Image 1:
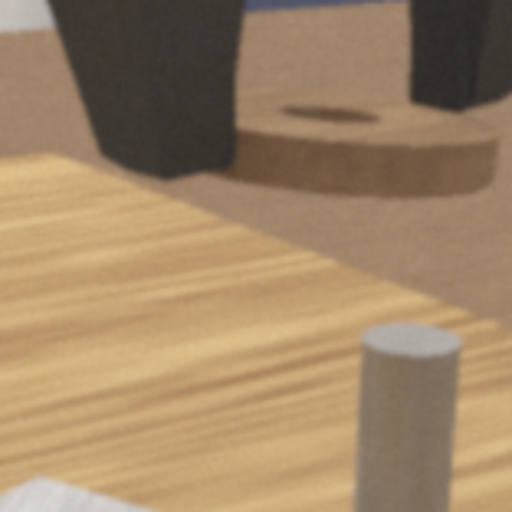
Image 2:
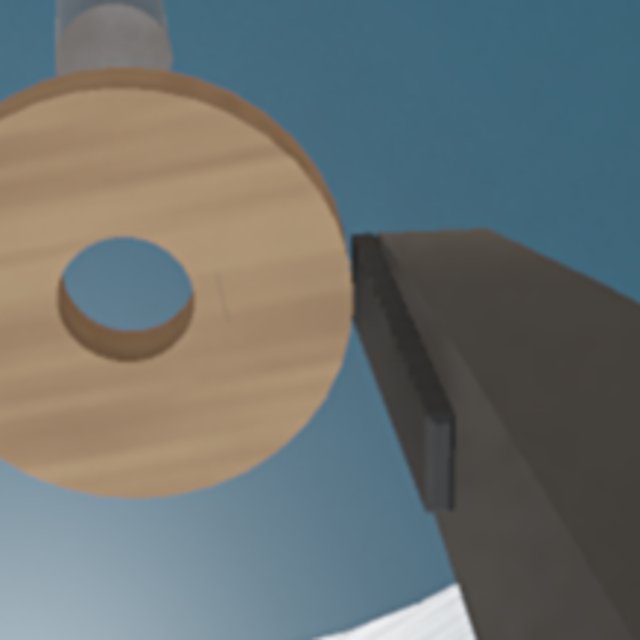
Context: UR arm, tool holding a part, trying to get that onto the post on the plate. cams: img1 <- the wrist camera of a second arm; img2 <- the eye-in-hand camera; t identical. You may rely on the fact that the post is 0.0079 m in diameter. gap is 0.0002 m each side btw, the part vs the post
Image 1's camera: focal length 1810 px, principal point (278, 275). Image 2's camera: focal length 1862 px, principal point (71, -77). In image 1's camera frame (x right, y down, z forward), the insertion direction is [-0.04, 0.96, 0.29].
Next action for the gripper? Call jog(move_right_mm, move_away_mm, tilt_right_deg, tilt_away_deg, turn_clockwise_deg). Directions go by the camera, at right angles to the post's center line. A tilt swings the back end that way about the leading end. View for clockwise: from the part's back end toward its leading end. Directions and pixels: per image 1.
jog(7.5, -5.8, -3, -4, 0)
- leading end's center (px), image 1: (326, 164)
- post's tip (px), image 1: (411, 339)
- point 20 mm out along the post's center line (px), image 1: (426, 88)
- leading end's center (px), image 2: (128, 270)
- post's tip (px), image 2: (113, 60)
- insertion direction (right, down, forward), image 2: [0.00, -0.26, 0.97]
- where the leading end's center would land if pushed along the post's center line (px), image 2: (124, 190)
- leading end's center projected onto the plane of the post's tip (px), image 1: (319, 311)

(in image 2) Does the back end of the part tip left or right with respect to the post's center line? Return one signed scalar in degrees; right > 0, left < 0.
-5

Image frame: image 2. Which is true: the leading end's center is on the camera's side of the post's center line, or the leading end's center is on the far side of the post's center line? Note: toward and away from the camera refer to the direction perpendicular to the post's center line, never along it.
far side

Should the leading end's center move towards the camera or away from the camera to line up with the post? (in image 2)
towards
